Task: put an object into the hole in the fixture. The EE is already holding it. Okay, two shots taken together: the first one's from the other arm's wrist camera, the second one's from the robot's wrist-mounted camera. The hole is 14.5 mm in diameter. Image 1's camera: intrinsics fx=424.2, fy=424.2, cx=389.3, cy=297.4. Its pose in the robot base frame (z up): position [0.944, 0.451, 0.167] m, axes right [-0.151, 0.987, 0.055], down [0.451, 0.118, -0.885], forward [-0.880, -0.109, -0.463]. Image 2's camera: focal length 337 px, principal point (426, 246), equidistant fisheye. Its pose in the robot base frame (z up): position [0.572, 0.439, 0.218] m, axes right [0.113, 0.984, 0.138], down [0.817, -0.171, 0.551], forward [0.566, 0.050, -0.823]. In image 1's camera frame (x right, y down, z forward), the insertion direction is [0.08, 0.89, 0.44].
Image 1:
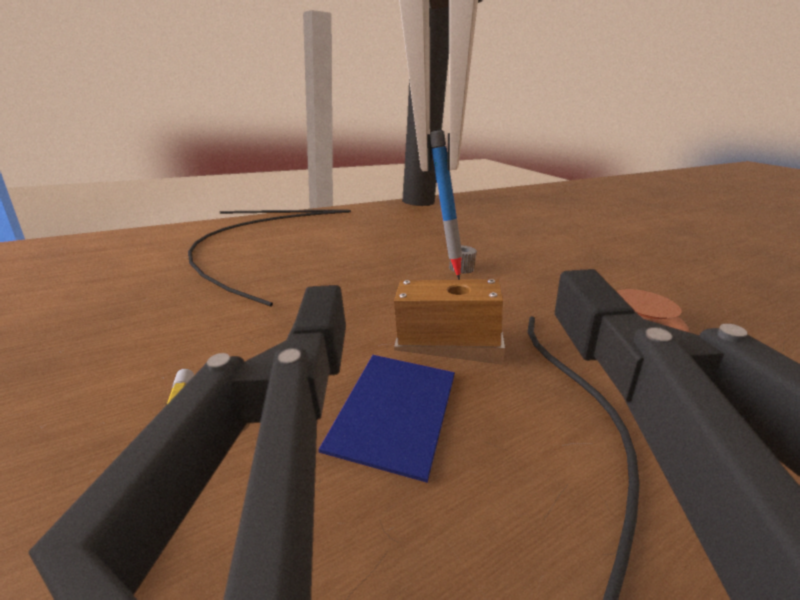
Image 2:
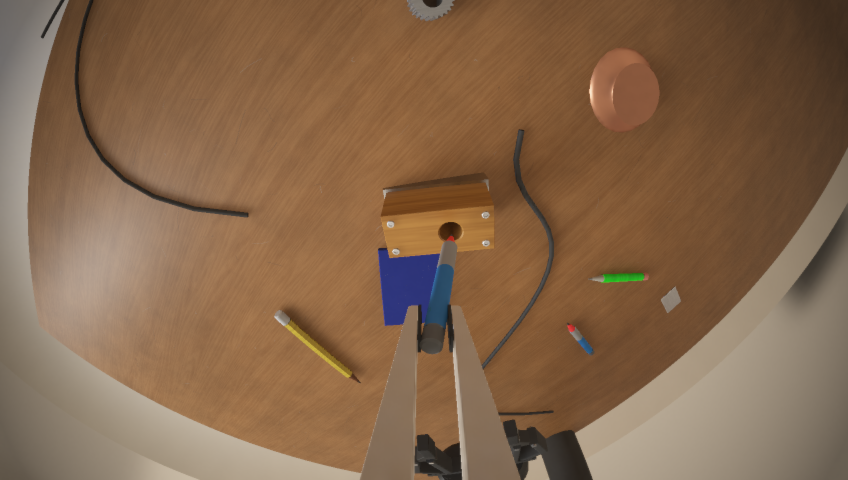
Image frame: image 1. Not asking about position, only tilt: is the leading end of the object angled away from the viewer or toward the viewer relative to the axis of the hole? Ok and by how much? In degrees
7° toward
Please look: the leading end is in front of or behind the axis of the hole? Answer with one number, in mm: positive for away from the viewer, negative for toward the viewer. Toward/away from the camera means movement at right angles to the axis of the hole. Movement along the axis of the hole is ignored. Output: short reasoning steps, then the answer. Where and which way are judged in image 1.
Image 1: leading end at (459, 279), hole at (458, 289)
Image 2: leading end at (451, 234), hole at (450, 232)
Let g be the gap along the axis, d the offset away from image 1's camera, and s the offset to the right in image 1
s ≈ 0.4 mm
In image 1 it looks 6.4 mm out along the axis: 0.9 g + 0.43 d = 6.4
In image 2 it looks 1.5 mm out along the axis: 0.54 g - 0.84 d + 0.01 s = 1.5
Solving: g = 6.1 mm, d = 2.1 mm
Answer: 2.1
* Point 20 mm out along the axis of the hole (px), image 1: (458, 261)
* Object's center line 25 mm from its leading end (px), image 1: (453, 243)
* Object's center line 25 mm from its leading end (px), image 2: (448, 255)
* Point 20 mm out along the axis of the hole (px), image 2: (452, 251)
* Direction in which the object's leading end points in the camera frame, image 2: [0.14, -0.48, 0.87]
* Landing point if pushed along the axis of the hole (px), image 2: (451, 229)
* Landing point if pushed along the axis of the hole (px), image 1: (459, 288)
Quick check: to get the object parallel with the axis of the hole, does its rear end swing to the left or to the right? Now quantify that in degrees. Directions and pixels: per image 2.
7° right
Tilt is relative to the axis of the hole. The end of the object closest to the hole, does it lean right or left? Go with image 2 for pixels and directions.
It leans right.
